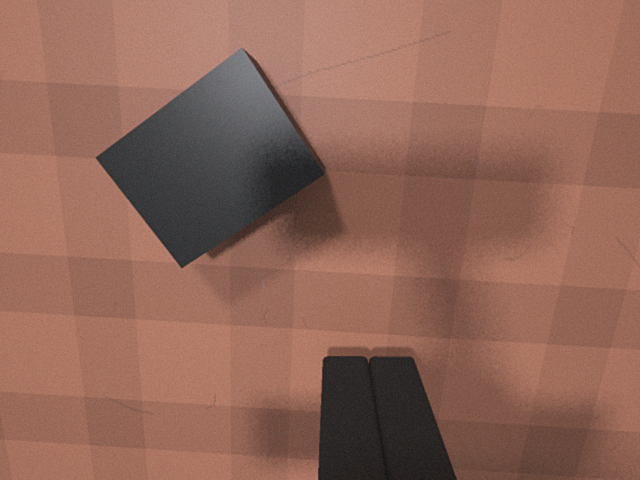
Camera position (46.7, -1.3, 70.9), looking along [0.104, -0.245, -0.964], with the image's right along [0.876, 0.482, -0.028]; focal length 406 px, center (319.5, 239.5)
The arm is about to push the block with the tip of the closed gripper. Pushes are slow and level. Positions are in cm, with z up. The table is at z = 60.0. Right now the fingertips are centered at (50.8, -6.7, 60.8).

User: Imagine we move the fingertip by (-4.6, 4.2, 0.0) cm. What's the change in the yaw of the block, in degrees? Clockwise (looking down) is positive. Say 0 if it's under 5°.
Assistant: -28
